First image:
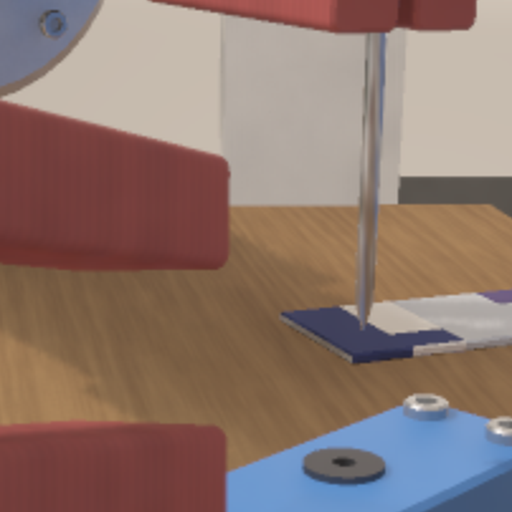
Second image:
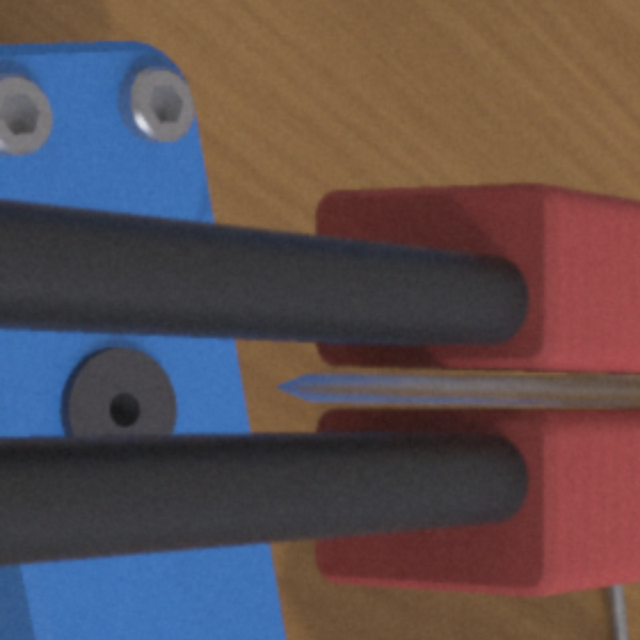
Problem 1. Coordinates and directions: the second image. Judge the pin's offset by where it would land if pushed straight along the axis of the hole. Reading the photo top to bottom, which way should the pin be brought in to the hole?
Toward the bottom
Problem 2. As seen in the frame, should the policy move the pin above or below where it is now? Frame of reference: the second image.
Below
